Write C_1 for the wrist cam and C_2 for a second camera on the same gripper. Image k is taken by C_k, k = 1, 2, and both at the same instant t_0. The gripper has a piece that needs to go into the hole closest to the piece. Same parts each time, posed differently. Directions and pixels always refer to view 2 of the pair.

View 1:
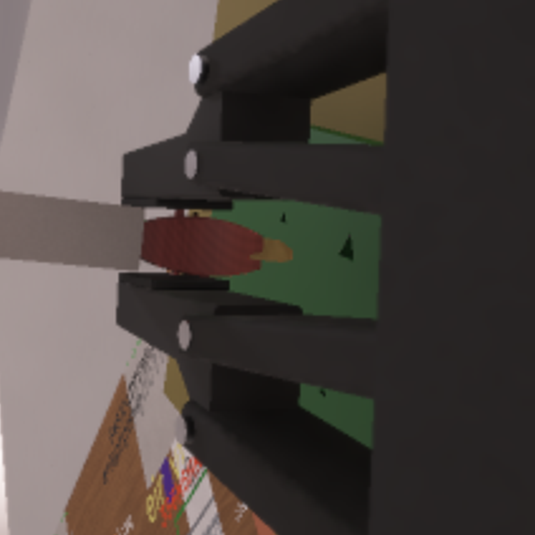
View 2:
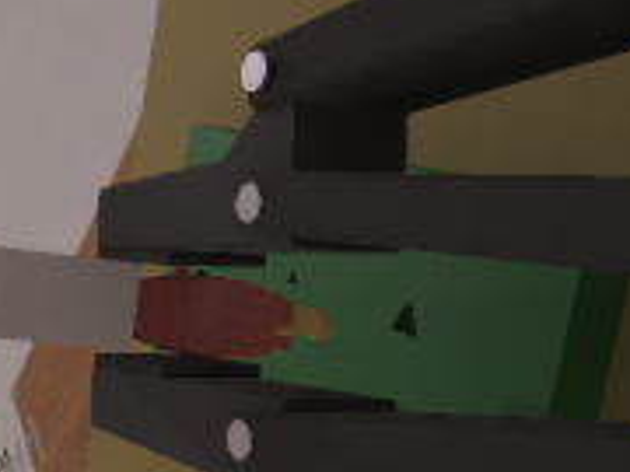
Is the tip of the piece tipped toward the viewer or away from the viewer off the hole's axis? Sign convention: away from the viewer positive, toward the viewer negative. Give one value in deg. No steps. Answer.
-5
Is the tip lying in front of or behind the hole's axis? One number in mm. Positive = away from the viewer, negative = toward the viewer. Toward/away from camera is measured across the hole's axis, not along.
2
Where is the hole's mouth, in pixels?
(405, 321)

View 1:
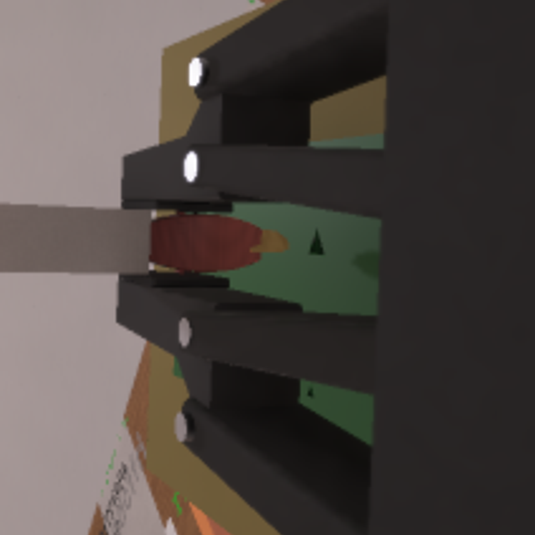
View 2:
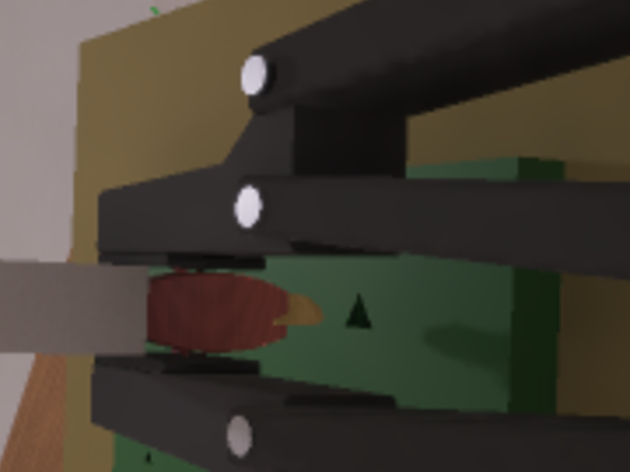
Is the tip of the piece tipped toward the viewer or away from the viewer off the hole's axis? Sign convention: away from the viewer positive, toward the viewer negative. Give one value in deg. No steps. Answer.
0
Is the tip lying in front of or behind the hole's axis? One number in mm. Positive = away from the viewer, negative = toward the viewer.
0
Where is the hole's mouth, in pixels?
(358, 316)

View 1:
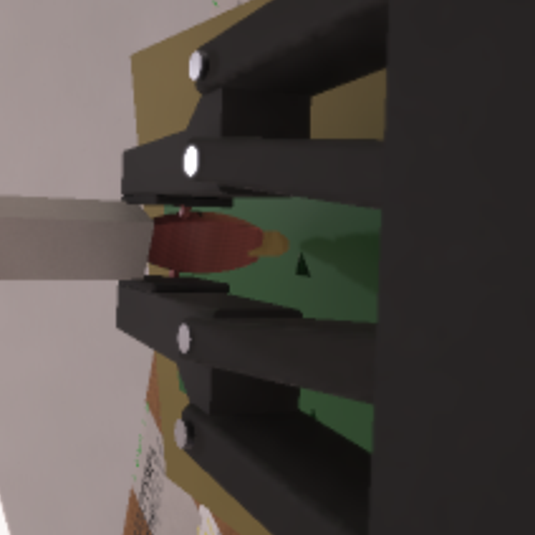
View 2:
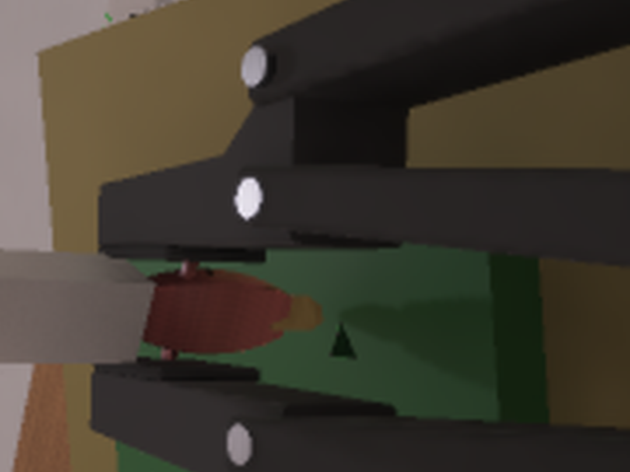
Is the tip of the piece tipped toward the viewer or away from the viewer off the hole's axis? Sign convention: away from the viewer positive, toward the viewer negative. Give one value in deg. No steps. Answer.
1
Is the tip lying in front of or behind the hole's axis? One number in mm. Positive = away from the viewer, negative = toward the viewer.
2
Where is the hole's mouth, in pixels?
(342, 345)
